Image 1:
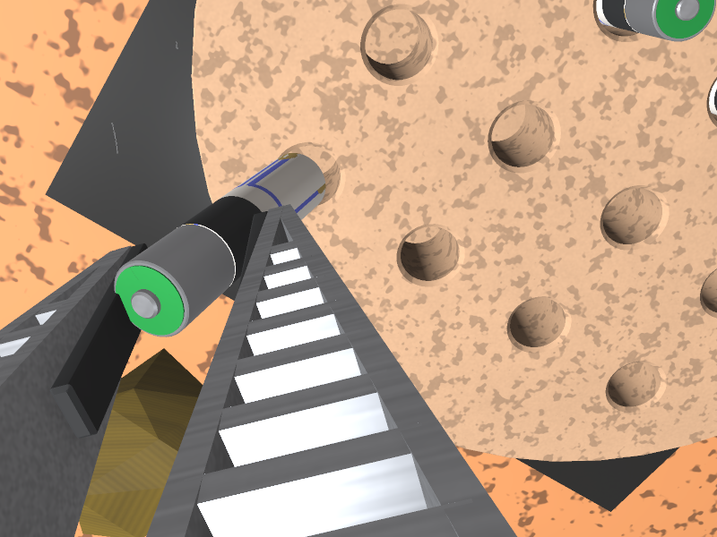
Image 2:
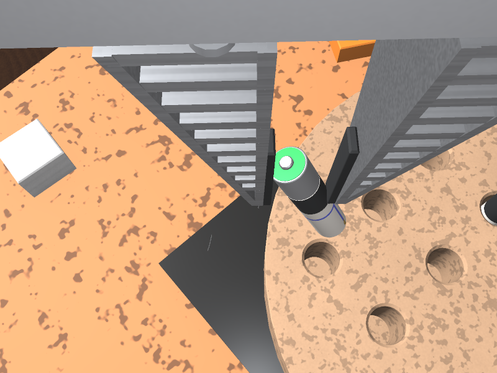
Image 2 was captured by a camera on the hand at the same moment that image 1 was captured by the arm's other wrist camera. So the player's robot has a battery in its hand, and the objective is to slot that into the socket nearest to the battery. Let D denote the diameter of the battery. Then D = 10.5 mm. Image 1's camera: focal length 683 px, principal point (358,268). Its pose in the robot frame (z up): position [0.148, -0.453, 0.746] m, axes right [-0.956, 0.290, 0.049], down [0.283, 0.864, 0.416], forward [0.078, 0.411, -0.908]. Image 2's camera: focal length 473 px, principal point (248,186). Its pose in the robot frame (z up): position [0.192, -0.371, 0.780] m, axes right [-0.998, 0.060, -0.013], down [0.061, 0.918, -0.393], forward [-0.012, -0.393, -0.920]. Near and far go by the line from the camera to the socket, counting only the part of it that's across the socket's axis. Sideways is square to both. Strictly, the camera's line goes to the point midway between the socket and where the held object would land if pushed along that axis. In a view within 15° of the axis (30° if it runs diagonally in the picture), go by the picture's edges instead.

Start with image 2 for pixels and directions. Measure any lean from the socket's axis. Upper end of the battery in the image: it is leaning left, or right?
left
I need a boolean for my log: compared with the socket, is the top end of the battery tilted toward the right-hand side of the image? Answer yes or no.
no
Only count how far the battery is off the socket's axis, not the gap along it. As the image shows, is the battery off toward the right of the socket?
No
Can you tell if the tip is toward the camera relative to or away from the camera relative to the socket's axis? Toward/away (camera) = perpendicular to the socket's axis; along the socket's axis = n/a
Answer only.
away
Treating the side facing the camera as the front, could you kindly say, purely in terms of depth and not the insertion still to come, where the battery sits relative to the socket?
Behind it
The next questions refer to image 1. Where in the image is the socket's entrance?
(309,178)
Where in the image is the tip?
(298,181)
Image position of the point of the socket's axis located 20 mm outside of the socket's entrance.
(307,210)
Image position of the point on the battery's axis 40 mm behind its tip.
(168,286)
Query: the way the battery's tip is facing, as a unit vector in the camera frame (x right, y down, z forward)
[0.33, -0.43, 0.84]
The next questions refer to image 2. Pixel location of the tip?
(330,222)
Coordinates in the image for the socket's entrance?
(322,258)
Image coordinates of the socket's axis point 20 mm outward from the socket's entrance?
(330,242)
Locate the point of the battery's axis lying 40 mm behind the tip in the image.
(292,170)
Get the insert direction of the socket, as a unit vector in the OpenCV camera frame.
[0.01, 0.39, 0.92]
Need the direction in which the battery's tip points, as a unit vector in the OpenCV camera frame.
[0.39, 0.40, 0.83]
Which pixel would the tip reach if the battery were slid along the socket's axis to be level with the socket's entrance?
(321,241)
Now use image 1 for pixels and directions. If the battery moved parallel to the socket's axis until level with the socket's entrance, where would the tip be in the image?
(301,149)
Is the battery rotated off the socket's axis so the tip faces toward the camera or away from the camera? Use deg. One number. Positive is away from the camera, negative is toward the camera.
-5
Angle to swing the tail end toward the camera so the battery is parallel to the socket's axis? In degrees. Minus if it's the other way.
5
